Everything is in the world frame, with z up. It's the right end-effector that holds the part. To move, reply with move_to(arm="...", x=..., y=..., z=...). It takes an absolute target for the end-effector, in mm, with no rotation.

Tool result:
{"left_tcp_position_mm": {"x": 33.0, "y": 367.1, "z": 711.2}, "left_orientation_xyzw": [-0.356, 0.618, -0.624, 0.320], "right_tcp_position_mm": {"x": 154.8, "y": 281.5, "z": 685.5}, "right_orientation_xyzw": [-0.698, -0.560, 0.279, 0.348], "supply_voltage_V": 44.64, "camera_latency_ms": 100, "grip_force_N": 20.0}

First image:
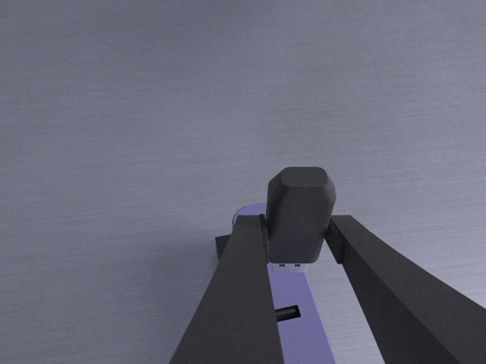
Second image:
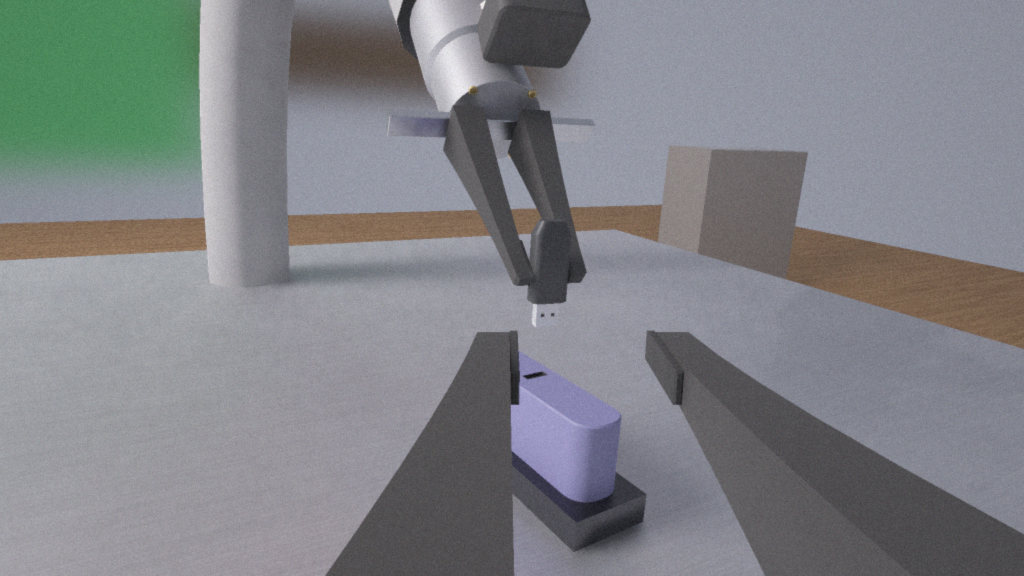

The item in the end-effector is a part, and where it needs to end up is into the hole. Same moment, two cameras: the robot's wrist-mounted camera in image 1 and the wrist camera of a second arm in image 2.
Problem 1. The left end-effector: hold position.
move_to(arm="left", x=33.0, y=367.1, z=711.2)
